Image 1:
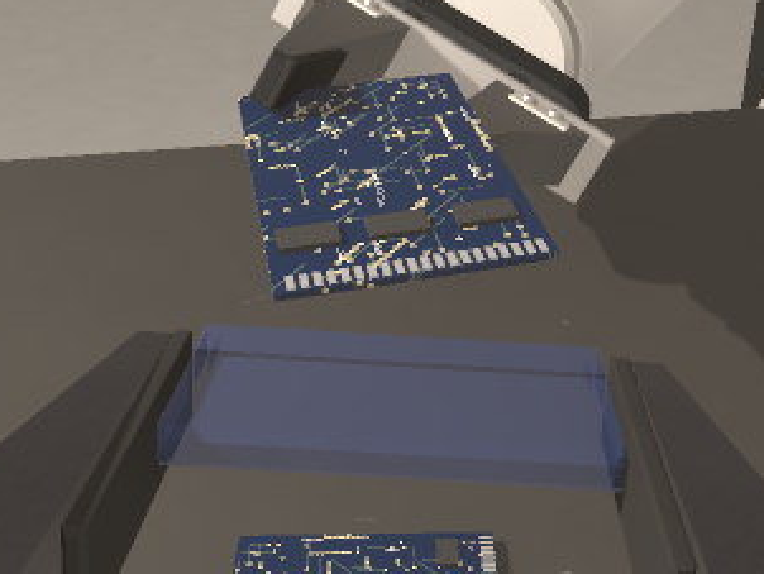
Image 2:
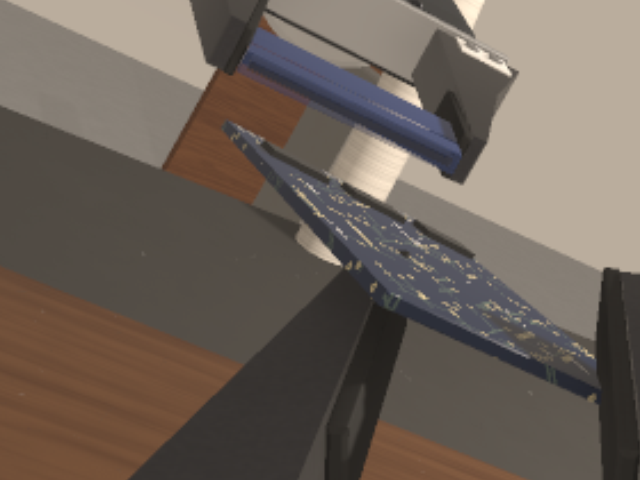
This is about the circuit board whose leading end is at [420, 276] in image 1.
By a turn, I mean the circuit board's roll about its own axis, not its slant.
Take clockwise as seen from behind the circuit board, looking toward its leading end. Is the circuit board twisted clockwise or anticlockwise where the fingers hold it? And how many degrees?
31° clockwise

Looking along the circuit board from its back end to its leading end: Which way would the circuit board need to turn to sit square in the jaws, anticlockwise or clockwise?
anticlockwise

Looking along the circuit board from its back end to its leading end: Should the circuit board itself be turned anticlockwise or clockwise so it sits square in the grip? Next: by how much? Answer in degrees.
31° anticlockwise

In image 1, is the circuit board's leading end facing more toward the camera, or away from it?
toward
